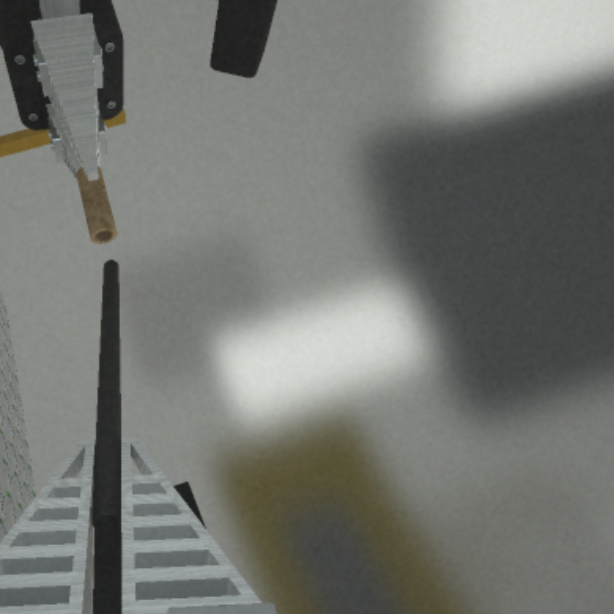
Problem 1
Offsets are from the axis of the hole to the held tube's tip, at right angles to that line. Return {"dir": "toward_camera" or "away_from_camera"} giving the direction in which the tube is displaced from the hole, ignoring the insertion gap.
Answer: {"dir": "away_from_camera"}

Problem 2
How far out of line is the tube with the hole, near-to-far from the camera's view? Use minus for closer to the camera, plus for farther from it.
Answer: +6.8 mm

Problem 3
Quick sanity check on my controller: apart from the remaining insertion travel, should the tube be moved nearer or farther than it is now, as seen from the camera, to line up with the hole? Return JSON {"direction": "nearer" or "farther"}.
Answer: {"direction": "nearer"}

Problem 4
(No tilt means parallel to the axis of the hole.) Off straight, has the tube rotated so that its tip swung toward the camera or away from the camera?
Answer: Away from the camera

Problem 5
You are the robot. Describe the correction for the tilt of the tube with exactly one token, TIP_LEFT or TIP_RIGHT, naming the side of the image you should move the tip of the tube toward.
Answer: TIP_LEFT
